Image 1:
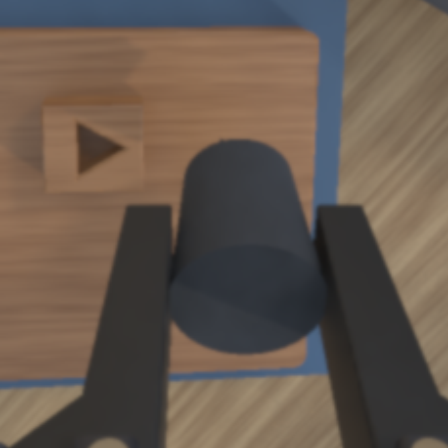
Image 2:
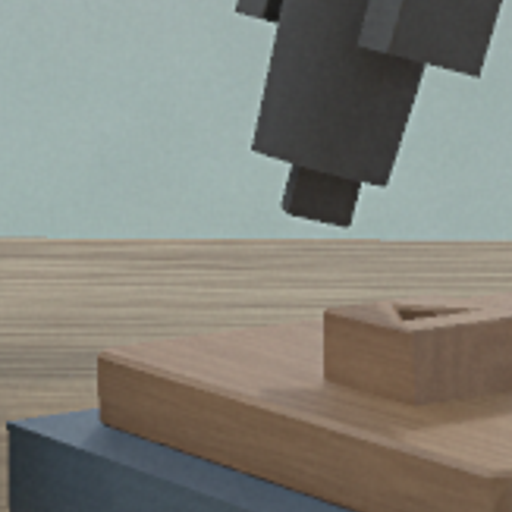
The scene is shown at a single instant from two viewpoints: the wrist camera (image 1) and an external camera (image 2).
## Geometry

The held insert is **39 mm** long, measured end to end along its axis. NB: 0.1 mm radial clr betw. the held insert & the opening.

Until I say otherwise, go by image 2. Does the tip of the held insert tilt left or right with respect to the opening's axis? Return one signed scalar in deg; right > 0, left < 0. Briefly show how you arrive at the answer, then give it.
Tip at x=305, y=217
30 mm back along its center line: x=360, y=10
If it were straight, that would be at x=301, y=3
The difference has a component of 59.0 px right
At about 7.12 px/mm, that's 59.0 / 7.12 = 8.3 mm
Its back end leans asin(8.3 / 30) = 16° that way, so its tip points left
Final answer: -16

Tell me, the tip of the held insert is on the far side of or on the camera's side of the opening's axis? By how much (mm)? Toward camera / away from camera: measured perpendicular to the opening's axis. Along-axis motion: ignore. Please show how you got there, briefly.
Image 2: tip at x=305, y=217, opening at x=425, y=311
Image 1: tip at x=236, y=160, opening at x=93, y=149
Let g be the gap along the axis, d the offset away from image 2's camera, and s the offset to the right in image 2
s ≈ -16.0 mm
In image 2 it looks 13.2 mm out along the axis: 0.98 g + 0.18 d = 13.2
In image 1 it looks 28.2 mm across the axis (right is positive): 0.93 d - 0.38 s = 28.2
Solving: g = 9.1 mm, d = 23.8 mm
Final answer: Far side, 23.8 mm

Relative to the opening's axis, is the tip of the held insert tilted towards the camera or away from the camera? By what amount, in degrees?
Towards, 5 degrees

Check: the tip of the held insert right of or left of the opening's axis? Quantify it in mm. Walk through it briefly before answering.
Tip at x=305, y=217, opening at x=425, y=311
Gap along the axis ≈ 9.2 mm
Pushed straight in, it lands at x=306, y=282
Its miss has a component of 117.7 px left
Scale that way ≈ 7.34 px/mm
Offset = 117.7 / 7.34 = 16.0 mm
Final answer: Left, 16.0 mm

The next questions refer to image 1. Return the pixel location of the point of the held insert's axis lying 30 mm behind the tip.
x=244, y=262

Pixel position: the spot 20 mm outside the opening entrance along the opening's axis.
x=86, y=180

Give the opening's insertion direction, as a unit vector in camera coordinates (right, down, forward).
[-0.09, -0.22, 0.97]

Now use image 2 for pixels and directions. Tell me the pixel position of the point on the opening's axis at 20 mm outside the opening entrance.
x=422, y=160

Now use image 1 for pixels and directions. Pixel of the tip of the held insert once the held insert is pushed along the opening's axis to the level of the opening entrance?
x=230, y=147

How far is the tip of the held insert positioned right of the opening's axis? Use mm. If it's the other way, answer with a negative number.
28.5

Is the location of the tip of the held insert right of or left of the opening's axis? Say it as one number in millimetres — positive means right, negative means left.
28.5

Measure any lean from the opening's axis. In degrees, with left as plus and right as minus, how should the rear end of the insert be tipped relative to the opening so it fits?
-7°

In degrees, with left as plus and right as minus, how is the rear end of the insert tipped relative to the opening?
+7°
